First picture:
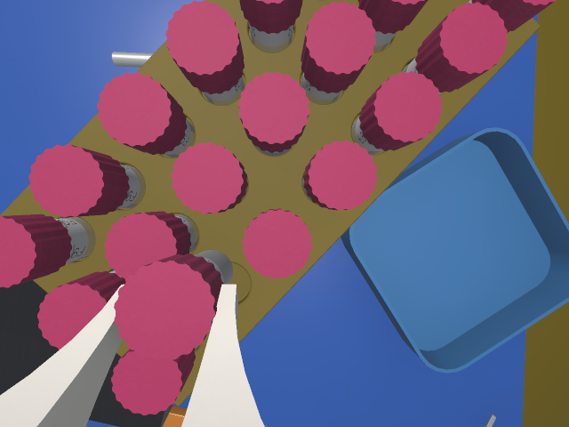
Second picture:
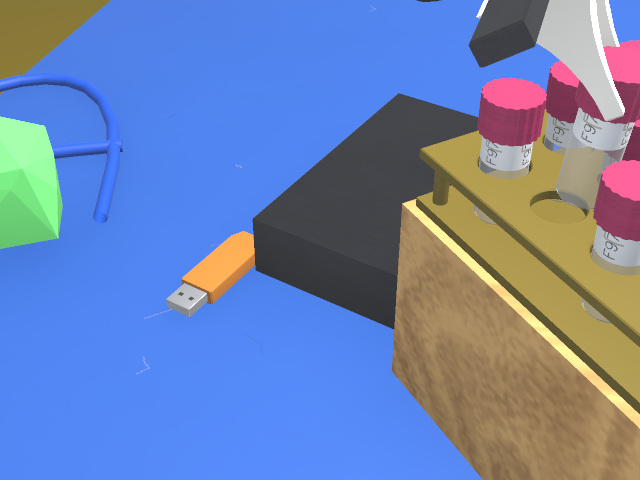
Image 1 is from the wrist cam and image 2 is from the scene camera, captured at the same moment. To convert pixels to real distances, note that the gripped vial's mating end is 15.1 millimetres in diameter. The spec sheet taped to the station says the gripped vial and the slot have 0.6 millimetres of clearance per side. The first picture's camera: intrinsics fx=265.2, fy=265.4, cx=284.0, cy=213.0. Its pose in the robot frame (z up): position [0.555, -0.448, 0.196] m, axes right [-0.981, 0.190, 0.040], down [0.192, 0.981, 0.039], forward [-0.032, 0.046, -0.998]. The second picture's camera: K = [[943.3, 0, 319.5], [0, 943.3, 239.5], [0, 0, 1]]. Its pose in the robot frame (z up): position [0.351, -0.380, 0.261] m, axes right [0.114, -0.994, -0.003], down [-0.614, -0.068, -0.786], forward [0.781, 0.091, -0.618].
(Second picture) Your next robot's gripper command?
Tilt the gripped vial's tail end 5° left, pivoting on its leading end. Move the gripped vial 6 mm left and 5 mm towards the camera. Then push it straight in.
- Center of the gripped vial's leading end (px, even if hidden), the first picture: (211, 271)
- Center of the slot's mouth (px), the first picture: (227, 285)
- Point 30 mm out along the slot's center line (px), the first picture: (206, 322)
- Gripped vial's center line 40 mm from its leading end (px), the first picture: (171, 305)
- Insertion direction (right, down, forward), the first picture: [-0.04, -0.04, 1.00]
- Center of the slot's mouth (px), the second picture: (558, 205)
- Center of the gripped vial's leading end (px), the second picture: (581, 194)
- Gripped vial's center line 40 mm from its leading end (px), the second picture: (619, 74)
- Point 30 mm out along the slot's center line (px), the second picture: (576, 115)
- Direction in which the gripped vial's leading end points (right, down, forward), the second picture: [-0.07, 0.75, 0.66]
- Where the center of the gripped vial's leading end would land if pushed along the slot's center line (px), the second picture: (580, 199)
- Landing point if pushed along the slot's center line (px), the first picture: (212, 269)
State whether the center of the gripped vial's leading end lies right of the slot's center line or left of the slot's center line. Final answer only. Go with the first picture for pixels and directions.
Left
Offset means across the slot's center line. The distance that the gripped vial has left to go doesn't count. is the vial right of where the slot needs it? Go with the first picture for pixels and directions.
no
